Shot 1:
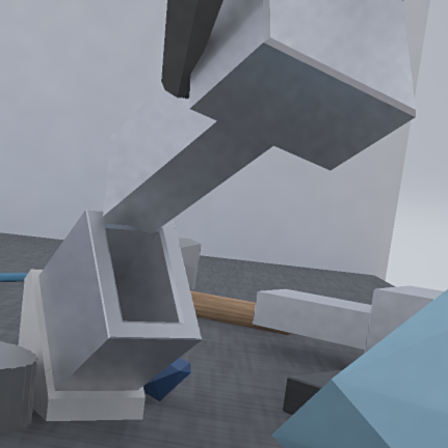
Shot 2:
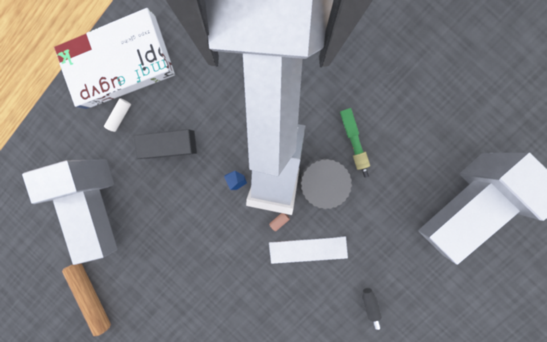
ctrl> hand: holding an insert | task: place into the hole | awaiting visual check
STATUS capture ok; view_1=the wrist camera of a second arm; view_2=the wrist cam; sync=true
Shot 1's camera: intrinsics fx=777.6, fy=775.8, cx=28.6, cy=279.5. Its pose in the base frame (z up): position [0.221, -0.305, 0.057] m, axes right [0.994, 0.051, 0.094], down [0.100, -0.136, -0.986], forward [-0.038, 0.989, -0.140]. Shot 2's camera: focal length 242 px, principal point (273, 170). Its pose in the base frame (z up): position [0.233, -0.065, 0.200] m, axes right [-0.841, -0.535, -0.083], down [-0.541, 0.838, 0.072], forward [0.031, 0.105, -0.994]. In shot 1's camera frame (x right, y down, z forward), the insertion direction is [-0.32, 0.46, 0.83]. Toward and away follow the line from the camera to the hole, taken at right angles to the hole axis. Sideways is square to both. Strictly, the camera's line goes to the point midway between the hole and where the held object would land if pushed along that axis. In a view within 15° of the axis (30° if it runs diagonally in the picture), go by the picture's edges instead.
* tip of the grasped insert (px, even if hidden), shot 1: (129, 185)
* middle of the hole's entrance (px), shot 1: (143, 273)
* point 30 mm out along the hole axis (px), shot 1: (191, 221)
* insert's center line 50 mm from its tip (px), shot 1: (230, 99)
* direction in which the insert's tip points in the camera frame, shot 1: [-0.43, 0.35, 0.83]
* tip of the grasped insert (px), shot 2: (274, 160)
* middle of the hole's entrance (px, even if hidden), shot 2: (281, 136)
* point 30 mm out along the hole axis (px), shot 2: (287, 96)
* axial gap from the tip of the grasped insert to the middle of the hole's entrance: 2.3 mm
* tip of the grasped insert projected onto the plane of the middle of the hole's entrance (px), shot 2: (273, 163)
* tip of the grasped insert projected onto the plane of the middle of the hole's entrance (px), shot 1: (126, 189)
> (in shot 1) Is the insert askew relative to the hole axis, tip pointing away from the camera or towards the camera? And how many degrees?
0°
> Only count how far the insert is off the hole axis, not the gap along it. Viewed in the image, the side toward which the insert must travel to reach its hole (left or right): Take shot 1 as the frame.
Right
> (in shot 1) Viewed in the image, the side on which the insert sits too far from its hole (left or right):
Left
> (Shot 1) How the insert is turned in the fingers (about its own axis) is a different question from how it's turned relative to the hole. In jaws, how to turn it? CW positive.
-23°
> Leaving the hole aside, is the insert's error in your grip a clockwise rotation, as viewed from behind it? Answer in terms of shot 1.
Yes
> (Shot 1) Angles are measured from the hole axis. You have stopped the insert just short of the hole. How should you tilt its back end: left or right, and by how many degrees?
Left, 9°
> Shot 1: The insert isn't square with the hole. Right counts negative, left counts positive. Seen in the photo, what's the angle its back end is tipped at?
-9°
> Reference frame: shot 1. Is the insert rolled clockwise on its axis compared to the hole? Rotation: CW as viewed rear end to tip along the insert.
yes
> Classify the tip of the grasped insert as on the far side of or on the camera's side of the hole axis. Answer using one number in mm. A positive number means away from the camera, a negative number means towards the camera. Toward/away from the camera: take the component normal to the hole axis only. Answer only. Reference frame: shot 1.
+22.2
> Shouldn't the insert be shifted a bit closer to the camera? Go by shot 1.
Yes
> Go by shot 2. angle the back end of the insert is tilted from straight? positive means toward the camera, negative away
-7°
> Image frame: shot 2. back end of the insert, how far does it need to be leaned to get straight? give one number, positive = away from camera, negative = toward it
-7°
